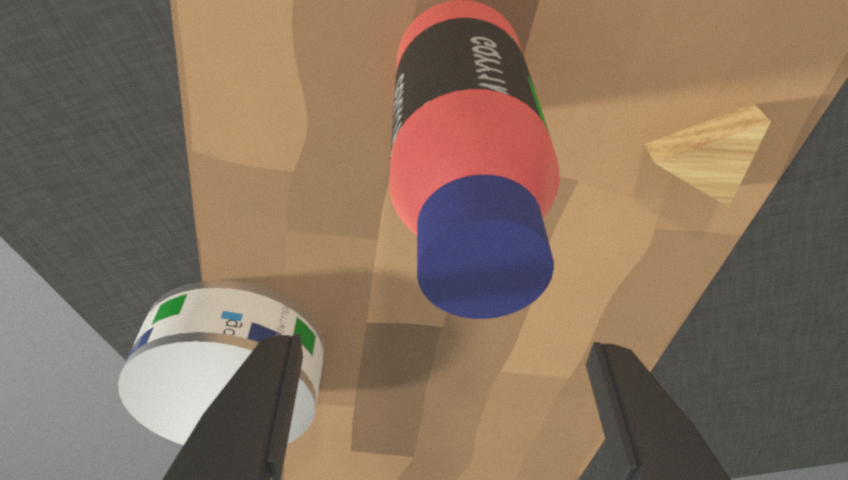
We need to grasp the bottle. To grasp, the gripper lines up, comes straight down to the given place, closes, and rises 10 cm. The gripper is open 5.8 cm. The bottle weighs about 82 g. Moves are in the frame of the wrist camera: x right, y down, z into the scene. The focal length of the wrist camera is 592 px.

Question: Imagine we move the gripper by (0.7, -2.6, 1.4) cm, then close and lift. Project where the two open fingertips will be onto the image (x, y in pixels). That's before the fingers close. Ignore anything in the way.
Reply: (348, 219) and (603, 228)

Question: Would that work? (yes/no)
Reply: yes

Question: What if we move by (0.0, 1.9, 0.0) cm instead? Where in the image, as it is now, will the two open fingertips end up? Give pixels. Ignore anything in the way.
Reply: (302, 440) and (588, 446)

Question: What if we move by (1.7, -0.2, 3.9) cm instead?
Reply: (397, 311) and (612, 317)

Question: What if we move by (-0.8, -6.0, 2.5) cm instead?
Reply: (291, 80) and (528, 90)

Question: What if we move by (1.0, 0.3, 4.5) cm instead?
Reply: (371, 327) and (578, 333)
